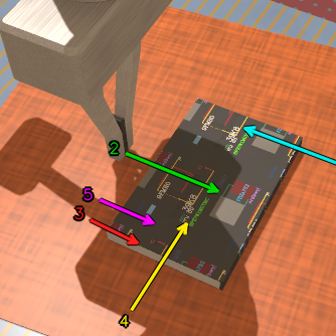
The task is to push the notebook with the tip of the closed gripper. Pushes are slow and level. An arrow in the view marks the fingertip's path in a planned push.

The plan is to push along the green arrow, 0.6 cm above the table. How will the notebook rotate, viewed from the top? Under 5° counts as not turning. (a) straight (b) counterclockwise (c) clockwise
a
